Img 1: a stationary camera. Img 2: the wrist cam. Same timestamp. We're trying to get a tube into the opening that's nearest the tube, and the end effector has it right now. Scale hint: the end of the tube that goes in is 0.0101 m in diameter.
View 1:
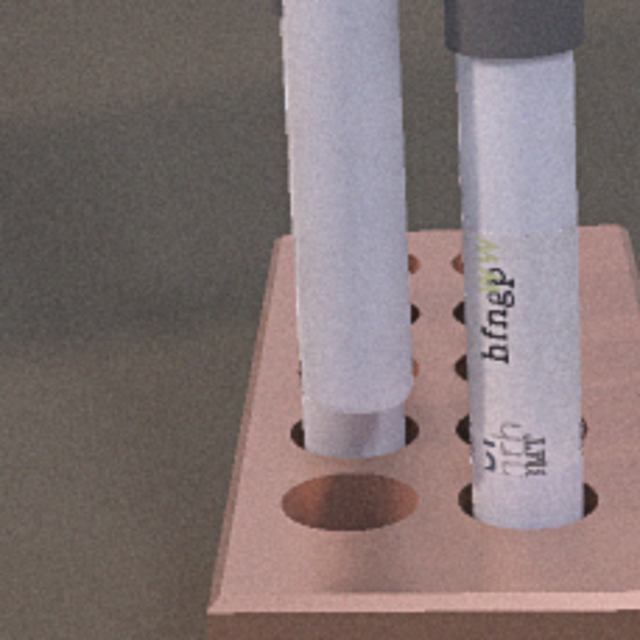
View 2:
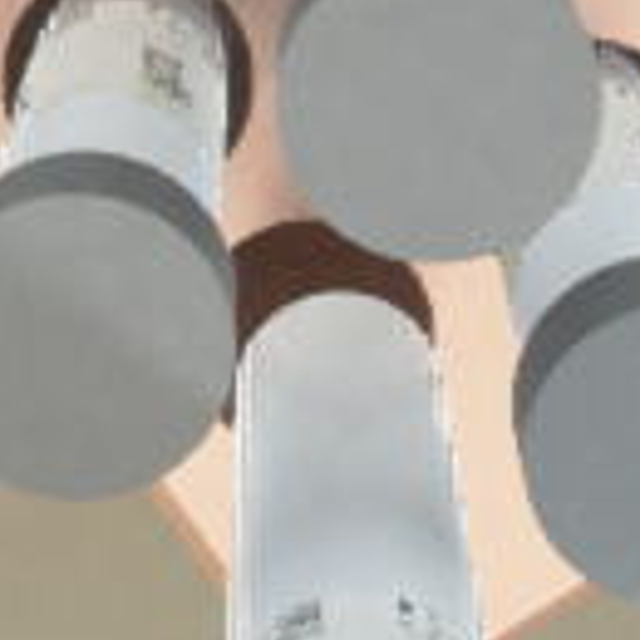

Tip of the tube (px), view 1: (358, 394)
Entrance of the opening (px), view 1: (349, 501)
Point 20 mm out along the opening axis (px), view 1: (339, 302)
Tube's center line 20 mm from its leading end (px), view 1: (349, 189)
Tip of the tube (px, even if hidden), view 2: (339, 387)
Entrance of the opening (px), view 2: (311, 340)
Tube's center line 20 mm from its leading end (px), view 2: (347, 510)
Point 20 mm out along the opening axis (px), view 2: (314, 451)
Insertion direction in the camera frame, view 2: [0.06, -0.27, 0.96]
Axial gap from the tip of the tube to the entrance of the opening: 10.9 mm
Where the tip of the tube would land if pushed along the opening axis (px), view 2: (336, 329)
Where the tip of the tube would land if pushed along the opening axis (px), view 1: (364, 502)
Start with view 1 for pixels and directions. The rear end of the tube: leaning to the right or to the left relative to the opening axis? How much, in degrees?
0.1° right
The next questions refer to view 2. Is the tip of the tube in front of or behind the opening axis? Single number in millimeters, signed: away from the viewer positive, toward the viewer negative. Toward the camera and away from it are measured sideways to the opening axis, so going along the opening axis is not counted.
-0.5
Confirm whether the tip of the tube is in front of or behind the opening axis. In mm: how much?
0.5 mm in front
